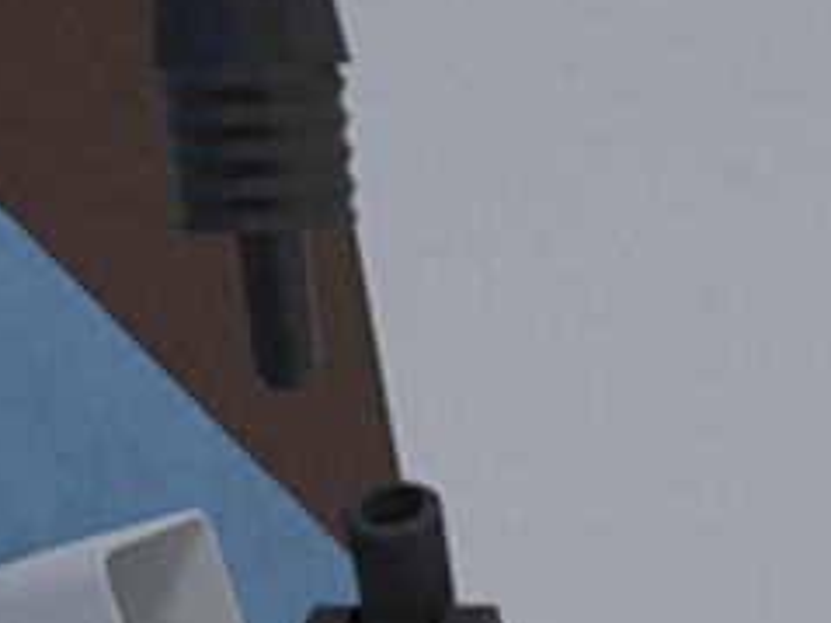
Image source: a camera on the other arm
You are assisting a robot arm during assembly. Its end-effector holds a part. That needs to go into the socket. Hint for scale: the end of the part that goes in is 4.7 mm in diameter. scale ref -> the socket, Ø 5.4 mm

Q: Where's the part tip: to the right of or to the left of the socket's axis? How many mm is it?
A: left, 5.7 mm

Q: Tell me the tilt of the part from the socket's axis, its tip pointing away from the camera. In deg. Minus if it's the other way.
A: -17

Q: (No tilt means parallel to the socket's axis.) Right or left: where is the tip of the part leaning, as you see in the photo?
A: left

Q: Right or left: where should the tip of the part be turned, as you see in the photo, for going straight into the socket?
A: right

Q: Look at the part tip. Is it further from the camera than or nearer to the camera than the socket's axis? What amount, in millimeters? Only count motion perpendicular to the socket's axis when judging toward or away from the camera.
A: nearer, 1.4 mm

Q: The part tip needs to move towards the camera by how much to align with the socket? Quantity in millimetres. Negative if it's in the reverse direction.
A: -1.4
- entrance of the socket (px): (392, 505)
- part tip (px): (288, 385)
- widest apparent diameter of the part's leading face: 47 px
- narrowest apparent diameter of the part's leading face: 10 px
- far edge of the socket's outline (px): (387, 487)
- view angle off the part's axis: 78 deg
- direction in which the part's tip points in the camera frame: [0.03, 0.95, 0.30]
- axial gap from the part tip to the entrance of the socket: 12.9 mm
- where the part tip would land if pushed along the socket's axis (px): (319, 530)
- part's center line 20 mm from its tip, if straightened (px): (228, 109)
